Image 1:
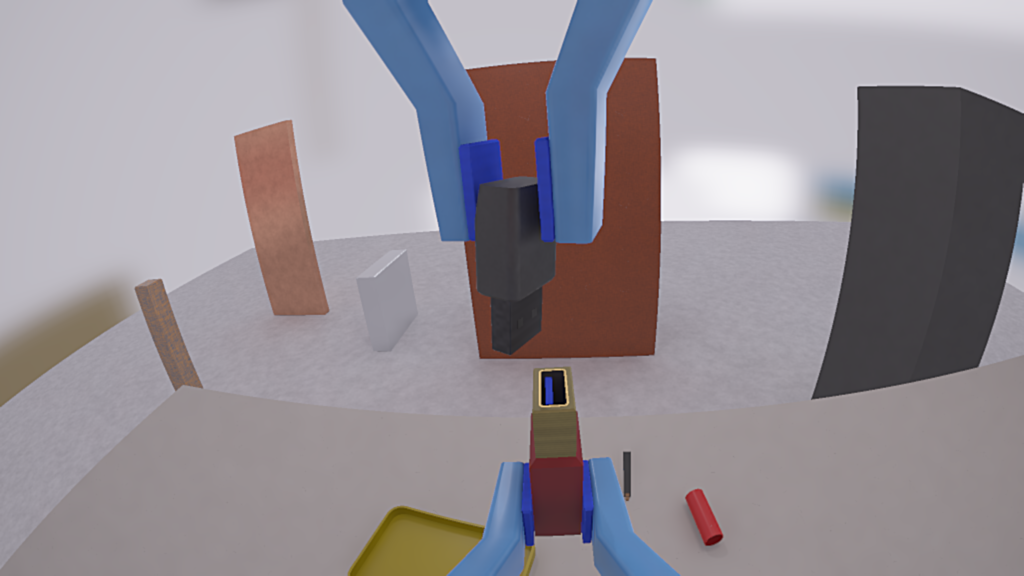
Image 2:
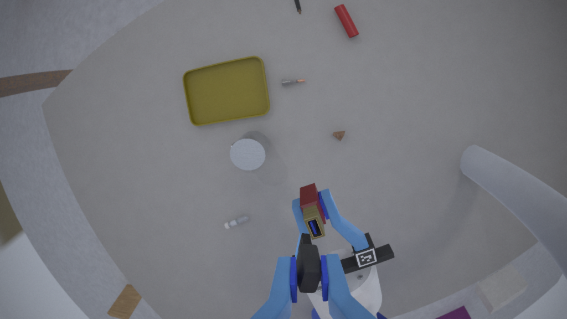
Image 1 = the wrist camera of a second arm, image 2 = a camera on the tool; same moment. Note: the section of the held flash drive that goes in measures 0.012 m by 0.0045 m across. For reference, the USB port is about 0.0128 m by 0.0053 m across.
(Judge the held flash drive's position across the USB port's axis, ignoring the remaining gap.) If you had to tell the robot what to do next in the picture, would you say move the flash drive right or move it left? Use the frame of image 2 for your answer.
I'd say move it right.

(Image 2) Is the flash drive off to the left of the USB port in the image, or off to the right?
It's off to the left.

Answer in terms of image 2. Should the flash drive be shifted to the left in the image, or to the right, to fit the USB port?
It should be shifted to the right.

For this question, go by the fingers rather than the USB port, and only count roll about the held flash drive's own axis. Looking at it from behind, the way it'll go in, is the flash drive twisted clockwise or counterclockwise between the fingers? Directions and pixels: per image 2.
clockwise

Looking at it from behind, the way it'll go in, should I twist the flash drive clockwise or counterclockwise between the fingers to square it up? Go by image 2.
counterclockwise

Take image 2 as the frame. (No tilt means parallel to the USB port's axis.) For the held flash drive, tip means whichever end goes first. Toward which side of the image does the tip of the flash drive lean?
Left

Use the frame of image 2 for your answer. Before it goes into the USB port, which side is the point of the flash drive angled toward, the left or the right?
It's angled toward the left.

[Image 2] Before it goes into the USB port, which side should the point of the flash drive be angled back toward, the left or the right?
It should be angled back toward the right.

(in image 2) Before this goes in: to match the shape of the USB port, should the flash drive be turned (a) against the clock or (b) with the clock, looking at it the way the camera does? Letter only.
a
